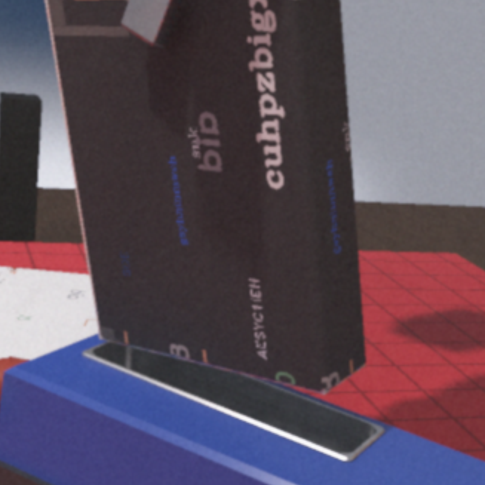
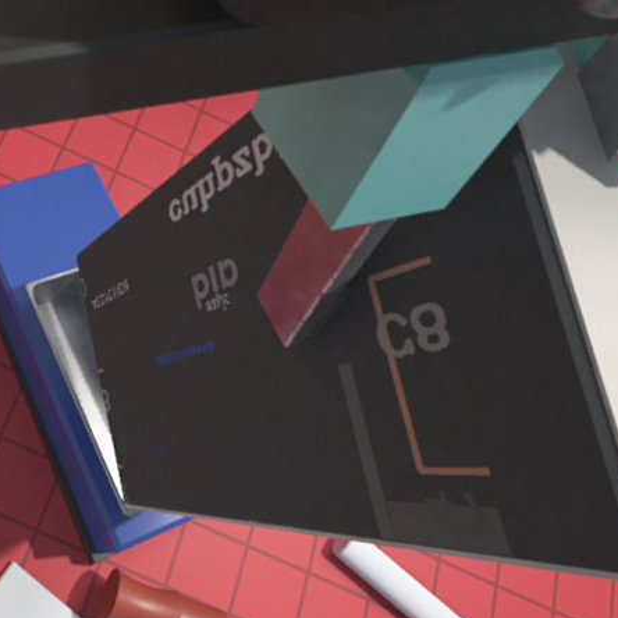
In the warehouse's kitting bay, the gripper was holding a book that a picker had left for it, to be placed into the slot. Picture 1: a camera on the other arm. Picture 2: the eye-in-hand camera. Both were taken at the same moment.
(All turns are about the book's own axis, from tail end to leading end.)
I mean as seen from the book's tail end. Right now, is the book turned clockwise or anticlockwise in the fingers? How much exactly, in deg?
Clockwise, 2 degrees
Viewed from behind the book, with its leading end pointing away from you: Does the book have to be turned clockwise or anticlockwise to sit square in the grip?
Anticlockwise
